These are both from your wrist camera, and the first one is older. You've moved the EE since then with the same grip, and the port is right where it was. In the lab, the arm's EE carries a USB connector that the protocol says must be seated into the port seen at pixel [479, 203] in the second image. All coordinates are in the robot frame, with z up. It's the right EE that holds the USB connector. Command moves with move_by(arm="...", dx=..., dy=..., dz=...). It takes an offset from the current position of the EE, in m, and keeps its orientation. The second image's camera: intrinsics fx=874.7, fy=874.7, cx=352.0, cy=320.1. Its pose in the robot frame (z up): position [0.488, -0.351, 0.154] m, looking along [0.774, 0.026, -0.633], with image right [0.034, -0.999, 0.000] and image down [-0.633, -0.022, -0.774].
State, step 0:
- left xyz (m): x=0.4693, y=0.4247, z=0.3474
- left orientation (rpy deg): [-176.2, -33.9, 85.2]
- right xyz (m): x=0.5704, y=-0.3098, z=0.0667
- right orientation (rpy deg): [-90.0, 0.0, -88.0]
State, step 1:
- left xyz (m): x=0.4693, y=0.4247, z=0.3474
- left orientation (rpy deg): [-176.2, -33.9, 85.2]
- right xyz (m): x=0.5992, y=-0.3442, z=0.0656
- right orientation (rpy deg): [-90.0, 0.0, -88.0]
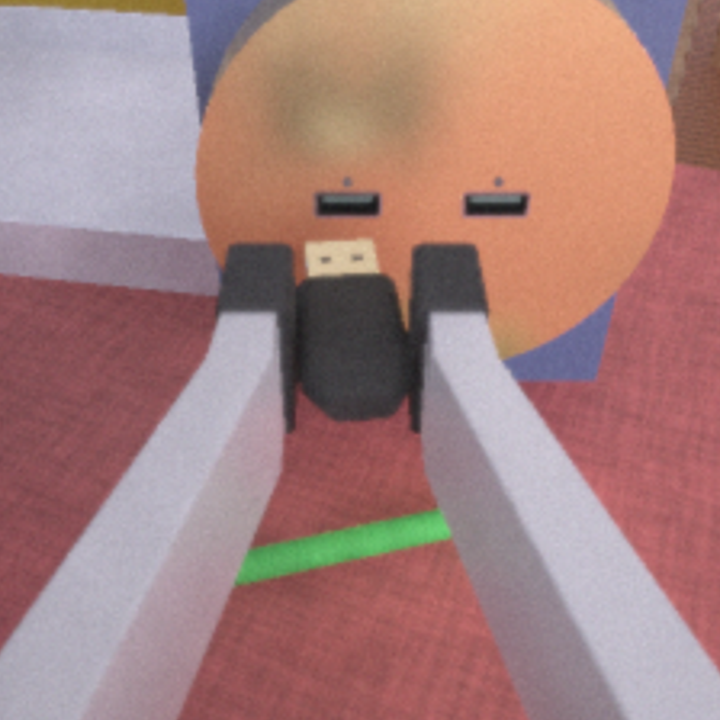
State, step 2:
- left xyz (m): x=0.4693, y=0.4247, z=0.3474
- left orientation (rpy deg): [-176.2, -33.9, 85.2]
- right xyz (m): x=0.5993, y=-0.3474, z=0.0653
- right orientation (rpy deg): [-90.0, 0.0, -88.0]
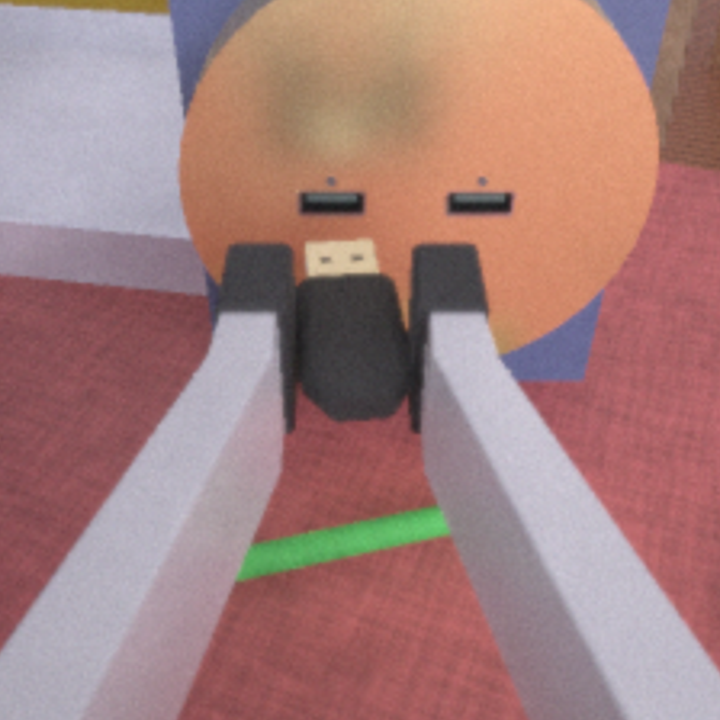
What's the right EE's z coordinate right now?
0.0653 m
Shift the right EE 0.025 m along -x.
move_by(arm="right", dx=-0.0250, dy=0.0000, dz=0.0000)
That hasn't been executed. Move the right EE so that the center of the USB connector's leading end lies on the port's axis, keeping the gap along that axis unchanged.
move_by(arm="right", dx=0.0009, dy=-0.0274, dz=-0.0016)
